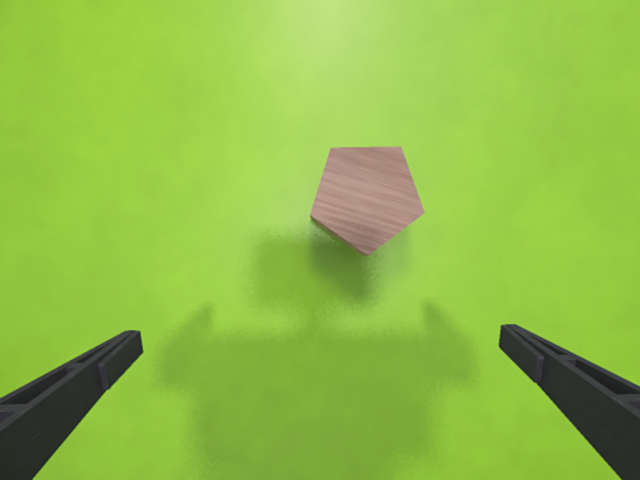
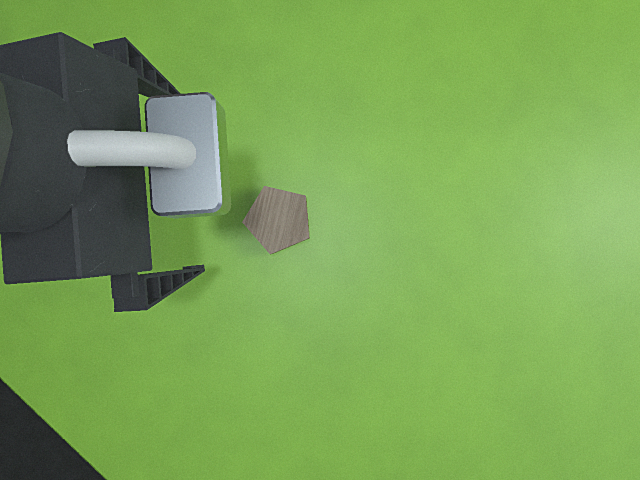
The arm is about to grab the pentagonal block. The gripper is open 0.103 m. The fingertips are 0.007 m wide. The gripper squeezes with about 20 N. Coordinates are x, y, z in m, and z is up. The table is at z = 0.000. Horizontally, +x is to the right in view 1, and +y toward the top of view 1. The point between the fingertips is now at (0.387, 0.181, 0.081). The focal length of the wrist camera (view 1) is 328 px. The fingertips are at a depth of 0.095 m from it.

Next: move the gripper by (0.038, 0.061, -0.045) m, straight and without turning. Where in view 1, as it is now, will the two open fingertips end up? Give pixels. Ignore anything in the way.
(289, 171) and (526, 167)

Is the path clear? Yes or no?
Yes
